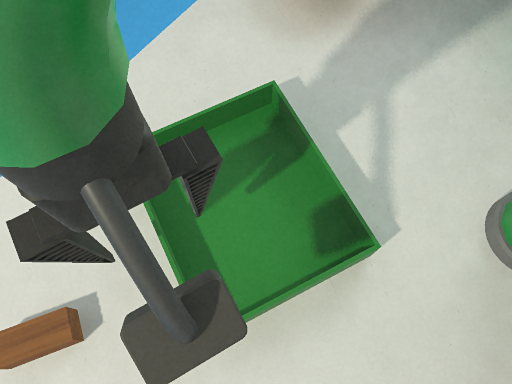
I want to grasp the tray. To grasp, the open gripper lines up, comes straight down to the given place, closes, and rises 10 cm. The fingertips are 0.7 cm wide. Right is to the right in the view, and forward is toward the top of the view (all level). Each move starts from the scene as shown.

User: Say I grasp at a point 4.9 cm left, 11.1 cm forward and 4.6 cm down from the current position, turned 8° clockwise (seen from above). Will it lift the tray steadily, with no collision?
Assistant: No

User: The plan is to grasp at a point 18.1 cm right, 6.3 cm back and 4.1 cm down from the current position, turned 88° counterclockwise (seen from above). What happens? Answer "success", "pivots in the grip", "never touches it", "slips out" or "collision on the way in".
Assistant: collision on the way in

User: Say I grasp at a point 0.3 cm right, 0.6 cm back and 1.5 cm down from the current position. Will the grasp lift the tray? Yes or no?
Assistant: No
